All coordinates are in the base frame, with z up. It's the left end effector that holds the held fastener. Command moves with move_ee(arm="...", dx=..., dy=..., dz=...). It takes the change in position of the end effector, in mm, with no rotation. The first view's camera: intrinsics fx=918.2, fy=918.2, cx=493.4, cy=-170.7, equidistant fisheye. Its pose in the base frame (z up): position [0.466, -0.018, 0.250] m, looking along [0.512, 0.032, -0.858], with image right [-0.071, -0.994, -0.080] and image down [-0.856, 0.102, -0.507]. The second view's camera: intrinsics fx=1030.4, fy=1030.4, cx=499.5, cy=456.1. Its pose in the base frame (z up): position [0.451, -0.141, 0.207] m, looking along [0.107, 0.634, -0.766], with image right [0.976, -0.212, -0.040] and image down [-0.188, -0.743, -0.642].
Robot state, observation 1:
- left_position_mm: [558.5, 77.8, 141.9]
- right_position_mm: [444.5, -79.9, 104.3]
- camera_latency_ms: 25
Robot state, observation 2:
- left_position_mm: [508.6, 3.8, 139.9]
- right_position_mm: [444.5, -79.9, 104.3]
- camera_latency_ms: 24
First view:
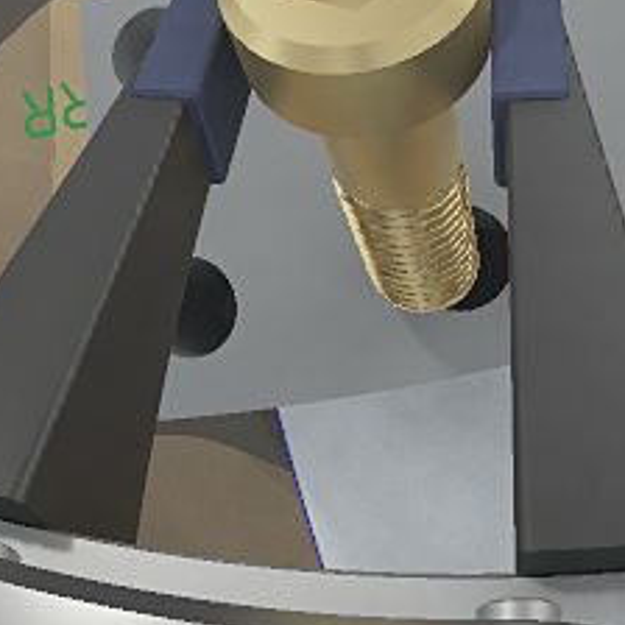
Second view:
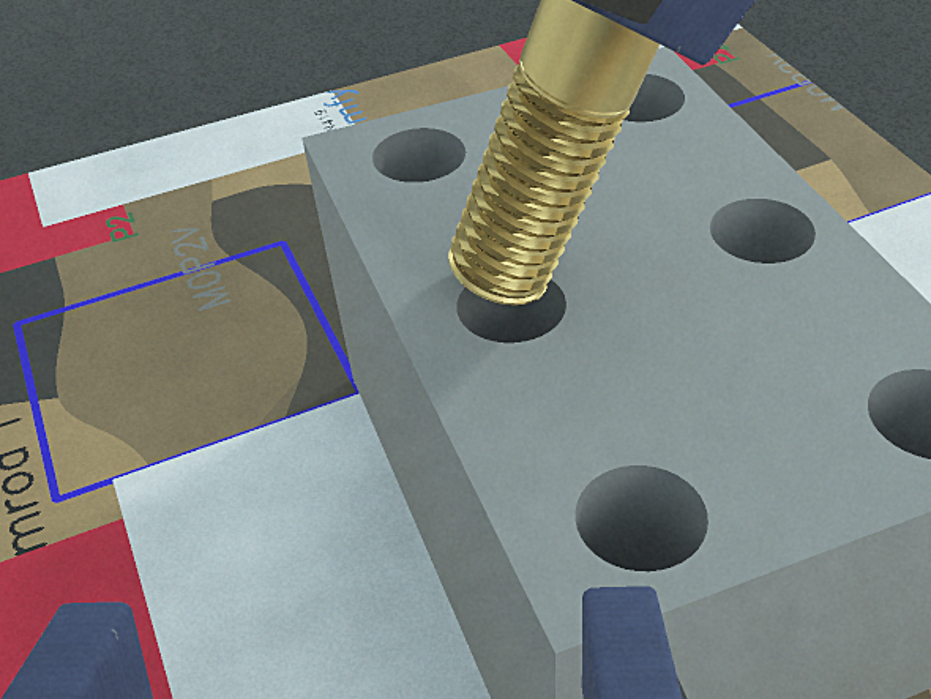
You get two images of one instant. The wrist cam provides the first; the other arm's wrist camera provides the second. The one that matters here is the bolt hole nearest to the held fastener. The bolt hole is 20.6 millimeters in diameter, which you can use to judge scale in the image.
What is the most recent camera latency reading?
24 ms

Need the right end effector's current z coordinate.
104.3 mm

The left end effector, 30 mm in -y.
move_ee(arm="left", dx=0.0, dy=-30.0, dz=0.0)

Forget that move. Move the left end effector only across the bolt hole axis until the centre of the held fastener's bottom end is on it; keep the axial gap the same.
move_ee(arm="left", dx=1.5, dy=-5.6, dz=0.0)
